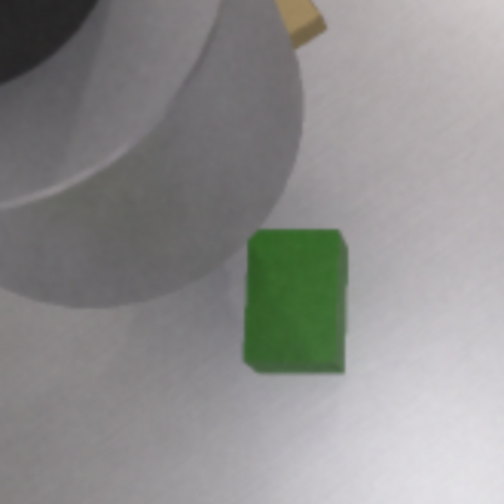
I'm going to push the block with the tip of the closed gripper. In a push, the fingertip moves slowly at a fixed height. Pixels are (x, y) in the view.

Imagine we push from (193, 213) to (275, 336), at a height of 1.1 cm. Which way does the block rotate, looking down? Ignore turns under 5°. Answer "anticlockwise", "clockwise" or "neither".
anticlockwise

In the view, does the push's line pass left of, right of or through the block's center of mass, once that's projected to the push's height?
Left of it
